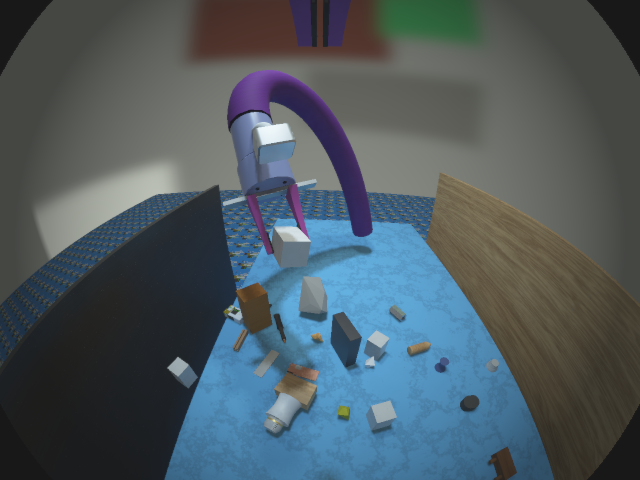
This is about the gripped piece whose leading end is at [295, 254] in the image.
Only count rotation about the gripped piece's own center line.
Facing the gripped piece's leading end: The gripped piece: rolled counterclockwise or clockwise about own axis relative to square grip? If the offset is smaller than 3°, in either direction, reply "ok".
clockwise
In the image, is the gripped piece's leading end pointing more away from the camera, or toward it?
toward
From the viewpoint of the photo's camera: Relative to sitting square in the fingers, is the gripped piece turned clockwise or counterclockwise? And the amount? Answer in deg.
18° clockwise
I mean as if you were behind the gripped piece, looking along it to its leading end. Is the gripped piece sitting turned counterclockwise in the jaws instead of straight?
yes
